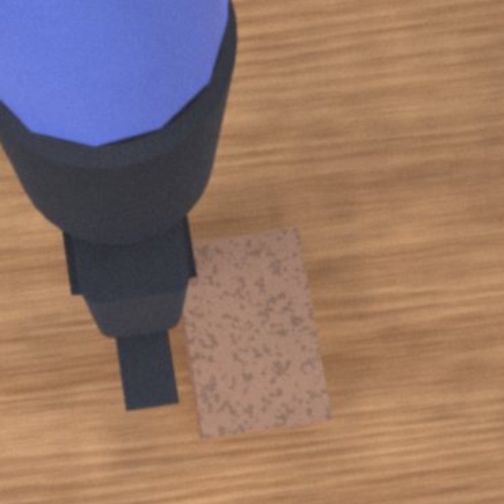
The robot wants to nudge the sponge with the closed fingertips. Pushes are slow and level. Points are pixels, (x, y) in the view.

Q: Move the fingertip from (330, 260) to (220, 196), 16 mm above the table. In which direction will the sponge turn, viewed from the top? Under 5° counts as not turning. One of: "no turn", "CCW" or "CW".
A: CCW
